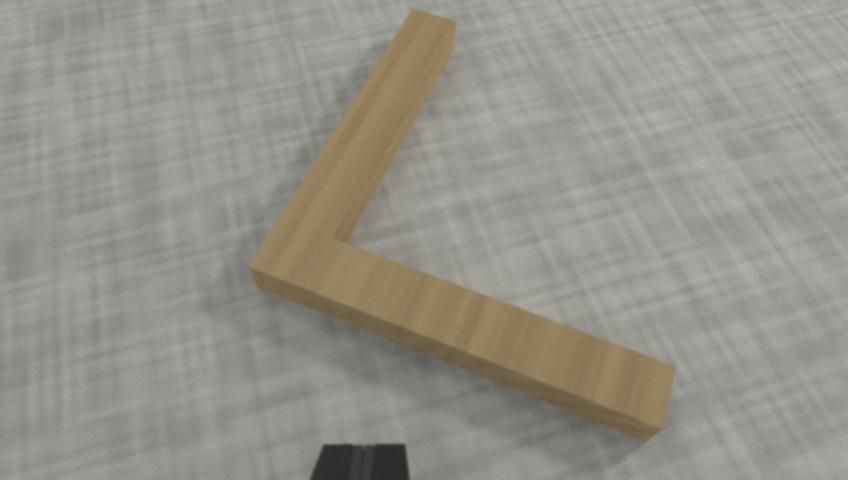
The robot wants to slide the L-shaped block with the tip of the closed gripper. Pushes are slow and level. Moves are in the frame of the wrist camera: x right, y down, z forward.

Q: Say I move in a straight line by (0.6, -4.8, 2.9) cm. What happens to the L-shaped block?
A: It slides along with almost no turn.

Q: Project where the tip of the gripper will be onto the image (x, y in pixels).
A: (397, 262)

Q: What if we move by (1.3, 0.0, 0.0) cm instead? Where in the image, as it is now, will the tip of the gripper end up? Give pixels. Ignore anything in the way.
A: (421, 468)

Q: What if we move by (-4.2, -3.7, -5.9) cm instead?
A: (31, 356)
